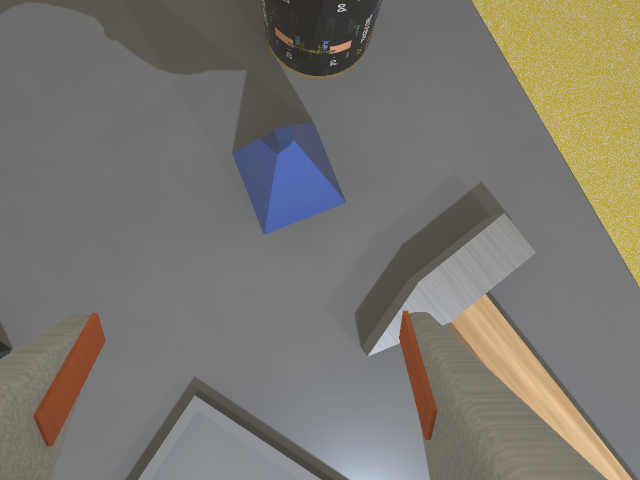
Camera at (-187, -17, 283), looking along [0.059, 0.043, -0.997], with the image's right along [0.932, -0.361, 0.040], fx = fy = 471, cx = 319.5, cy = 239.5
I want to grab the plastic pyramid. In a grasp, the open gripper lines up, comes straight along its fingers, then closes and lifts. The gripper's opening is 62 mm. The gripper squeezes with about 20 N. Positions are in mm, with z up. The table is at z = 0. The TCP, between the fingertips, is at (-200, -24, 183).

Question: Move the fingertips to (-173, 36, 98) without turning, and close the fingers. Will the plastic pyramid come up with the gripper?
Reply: No.

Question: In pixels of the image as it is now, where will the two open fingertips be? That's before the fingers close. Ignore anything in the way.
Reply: (206, 132) and (362, 133)

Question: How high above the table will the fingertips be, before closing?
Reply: 98 mm
